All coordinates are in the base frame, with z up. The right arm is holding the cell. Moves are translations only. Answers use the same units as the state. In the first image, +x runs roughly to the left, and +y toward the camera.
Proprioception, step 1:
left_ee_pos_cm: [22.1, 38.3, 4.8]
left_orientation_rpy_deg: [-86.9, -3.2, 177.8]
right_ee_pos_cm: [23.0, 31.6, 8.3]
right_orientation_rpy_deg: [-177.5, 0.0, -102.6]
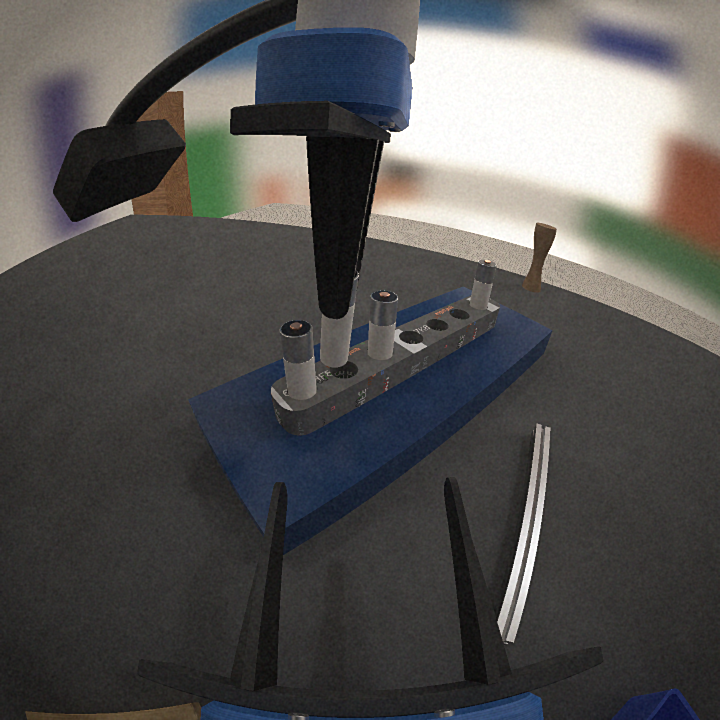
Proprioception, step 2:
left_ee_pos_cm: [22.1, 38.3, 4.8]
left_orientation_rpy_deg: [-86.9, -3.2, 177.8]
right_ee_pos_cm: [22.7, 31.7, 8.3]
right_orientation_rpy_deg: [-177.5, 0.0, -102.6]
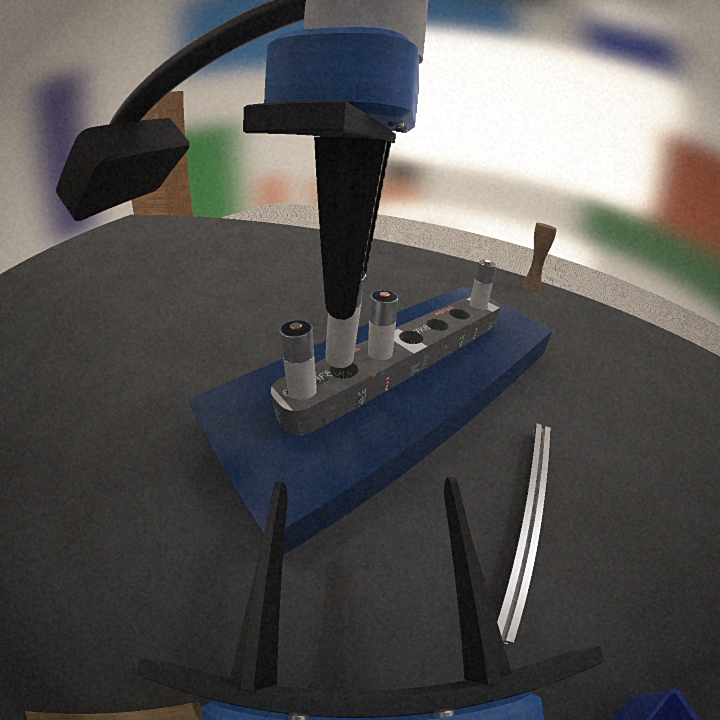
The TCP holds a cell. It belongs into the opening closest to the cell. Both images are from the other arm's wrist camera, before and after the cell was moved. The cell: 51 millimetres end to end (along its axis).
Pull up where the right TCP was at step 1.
[23.0, 31.6, 8.3]
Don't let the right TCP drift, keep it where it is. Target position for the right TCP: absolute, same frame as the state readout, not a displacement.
[22.7, 31.7, 8.3]
